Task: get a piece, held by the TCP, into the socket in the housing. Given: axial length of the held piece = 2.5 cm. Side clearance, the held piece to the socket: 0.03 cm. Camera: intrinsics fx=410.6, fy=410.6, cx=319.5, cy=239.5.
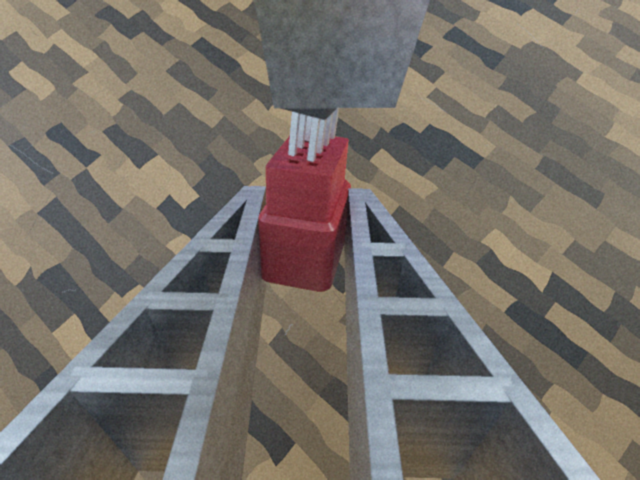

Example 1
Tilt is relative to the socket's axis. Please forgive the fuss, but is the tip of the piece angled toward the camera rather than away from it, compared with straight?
No

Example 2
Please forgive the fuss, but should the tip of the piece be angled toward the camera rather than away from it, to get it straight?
Yes

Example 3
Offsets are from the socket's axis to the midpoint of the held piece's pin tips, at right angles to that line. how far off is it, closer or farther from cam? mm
closer, 2.1 mm

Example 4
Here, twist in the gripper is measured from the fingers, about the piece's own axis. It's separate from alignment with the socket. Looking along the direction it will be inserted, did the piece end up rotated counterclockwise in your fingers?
No

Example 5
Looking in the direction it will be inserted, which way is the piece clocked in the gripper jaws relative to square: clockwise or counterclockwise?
Clockwise

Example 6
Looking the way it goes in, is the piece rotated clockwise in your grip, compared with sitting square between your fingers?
Yes

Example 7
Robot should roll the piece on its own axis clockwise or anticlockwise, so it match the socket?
anticlockwise

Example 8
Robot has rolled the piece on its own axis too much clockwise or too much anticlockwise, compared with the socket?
clockwise

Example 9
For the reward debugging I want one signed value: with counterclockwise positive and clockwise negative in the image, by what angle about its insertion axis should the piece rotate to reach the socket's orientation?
8°

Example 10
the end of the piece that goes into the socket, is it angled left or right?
left

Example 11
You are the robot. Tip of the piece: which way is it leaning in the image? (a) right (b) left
b
